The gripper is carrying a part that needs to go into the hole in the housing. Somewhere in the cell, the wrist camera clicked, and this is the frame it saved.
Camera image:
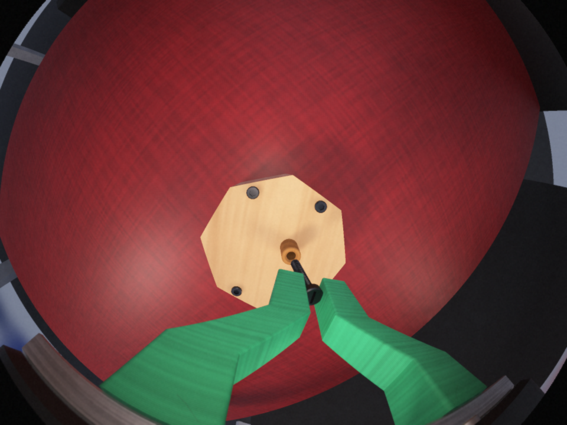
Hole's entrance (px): (291, 256)
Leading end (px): (294, 263)
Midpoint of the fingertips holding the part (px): (308, 288)
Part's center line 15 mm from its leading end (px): (304, 281)
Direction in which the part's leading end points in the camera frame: [-0.19, -0.24, 0.95]
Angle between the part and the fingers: 11.3 degrees
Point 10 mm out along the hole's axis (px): (293, 266)
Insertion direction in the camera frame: [-0.07, -0.21, 0.97]
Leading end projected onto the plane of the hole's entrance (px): (292, 255)
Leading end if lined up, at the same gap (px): (293, 264)

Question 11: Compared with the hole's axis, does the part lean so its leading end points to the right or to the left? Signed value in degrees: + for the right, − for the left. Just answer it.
-6.1

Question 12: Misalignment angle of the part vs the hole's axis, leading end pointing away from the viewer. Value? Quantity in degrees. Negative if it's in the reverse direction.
-3.7

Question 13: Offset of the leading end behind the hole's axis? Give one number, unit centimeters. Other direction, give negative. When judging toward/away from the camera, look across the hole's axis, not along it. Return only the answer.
-0.06
